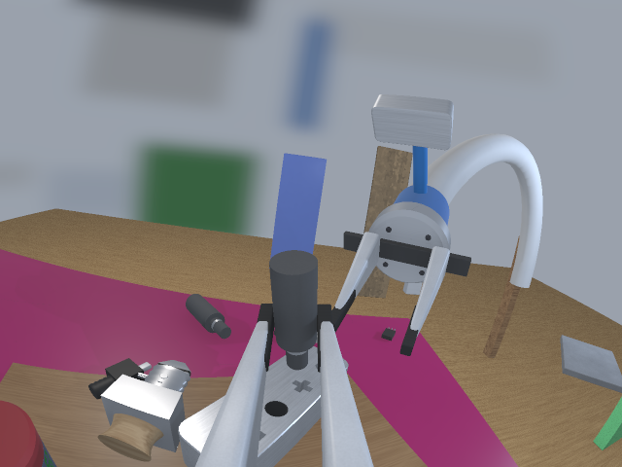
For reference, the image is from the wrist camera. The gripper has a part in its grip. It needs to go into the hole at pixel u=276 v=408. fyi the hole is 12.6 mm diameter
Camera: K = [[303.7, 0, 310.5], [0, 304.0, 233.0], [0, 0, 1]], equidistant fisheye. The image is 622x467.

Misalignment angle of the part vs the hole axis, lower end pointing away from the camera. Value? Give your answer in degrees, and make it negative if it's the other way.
15
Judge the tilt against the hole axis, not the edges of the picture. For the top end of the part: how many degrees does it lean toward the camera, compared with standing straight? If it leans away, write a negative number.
+15°
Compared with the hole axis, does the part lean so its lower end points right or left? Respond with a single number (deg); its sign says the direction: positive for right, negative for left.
8
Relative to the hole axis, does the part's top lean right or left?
Left
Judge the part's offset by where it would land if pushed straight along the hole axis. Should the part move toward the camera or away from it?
toward
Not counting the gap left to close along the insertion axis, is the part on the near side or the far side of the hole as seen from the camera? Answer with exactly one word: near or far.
far
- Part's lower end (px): (297, 362)
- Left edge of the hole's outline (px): (265, 406)
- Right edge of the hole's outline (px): (287, 410)
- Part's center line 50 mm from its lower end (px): (294, 290)
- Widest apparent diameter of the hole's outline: 23 px
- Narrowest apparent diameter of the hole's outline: 15 px
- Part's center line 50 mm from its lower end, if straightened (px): (310, 279)
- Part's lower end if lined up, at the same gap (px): (280, 374)
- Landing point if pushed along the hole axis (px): (292, 395)
